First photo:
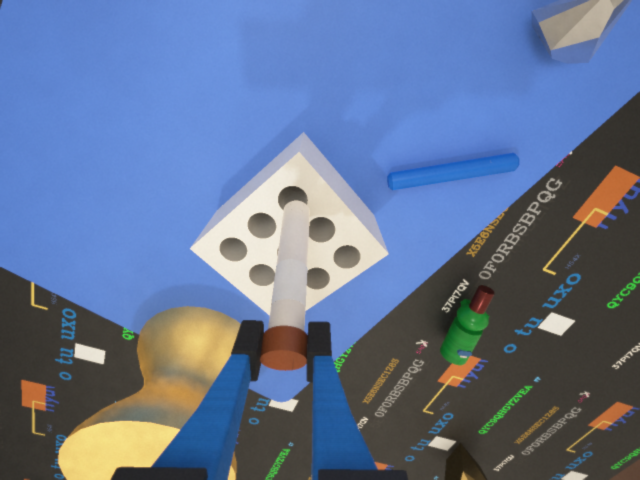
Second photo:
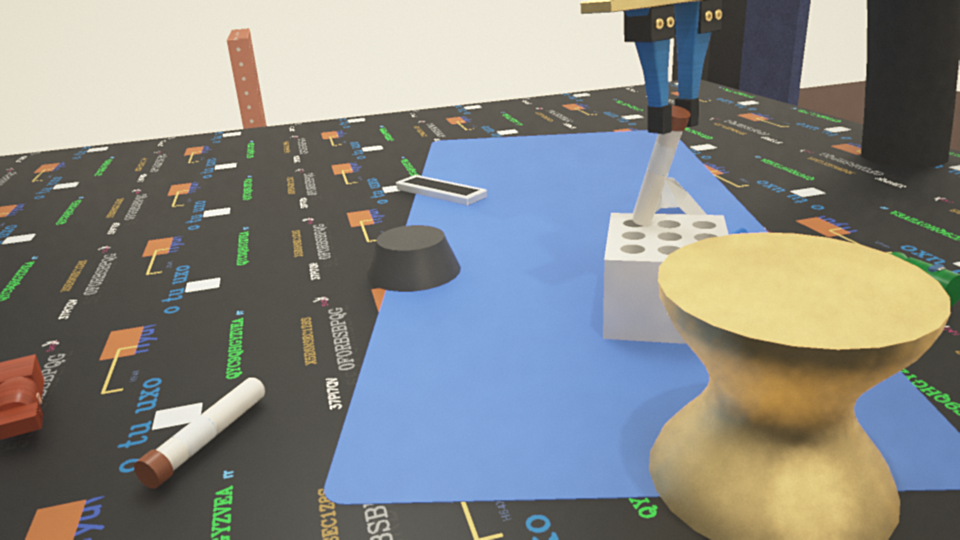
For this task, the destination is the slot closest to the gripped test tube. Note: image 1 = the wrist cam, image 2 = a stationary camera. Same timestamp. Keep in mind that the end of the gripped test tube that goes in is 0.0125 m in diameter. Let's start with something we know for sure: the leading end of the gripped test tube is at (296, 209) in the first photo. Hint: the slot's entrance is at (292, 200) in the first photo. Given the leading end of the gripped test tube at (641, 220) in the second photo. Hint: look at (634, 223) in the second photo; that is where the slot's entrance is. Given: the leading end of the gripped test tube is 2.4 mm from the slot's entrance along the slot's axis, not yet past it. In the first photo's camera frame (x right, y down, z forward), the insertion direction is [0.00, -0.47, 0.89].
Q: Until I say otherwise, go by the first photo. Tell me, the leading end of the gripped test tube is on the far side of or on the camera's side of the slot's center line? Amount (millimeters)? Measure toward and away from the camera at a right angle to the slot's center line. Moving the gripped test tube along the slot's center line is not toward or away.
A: 3.5 mm to the far side
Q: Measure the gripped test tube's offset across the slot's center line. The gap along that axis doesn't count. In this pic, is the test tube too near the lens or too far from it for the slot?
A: Too far
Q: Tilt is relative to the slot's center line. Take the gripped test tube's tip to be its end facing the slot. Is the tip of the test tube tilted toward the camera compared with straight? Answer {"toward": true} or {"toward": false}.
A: {"toward": true}
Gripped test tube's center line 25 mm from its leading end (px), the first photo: (293, 248)
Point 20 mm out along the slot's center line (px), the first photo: (289, 217)
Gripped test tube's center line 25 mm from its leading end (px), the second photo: (652, 186)
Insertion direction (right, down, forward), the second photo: [0.06, 0.91, 0.41]
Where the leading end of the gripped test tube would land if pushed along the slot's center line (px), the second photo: (641, 224)
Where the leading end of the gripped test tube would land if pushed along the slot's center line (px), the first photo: (297, 207)
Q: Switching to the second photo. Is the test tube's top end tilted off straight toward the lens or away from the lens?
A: Toward the lens, 12.4 degrees.
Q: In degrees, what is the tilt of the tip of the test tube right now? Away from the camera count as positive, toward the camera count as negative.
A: +12.4°
